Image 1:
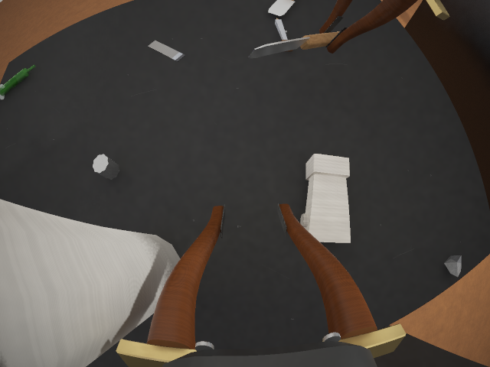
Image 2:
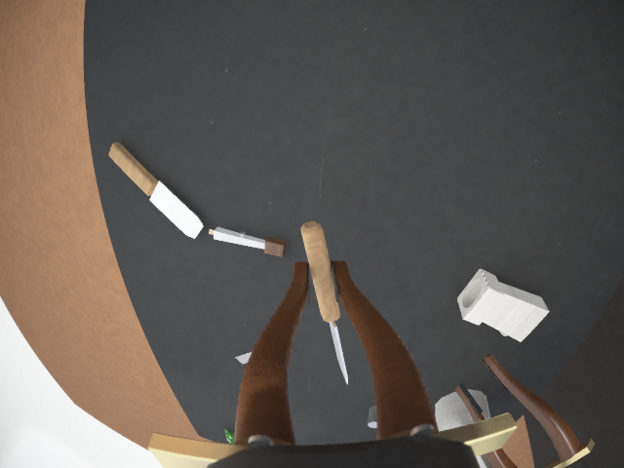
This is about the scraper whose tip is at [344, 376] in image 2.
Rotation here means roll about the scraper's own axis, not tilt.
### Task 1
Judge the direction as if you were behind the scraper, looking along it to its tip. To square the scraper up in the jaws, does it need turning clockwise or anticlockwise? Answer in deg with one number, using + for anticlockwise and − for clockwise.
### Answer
-9
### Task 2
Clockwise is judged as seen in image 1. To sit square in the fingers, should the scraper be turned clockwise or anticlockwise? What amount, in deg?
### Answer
anticlockwise, 9°
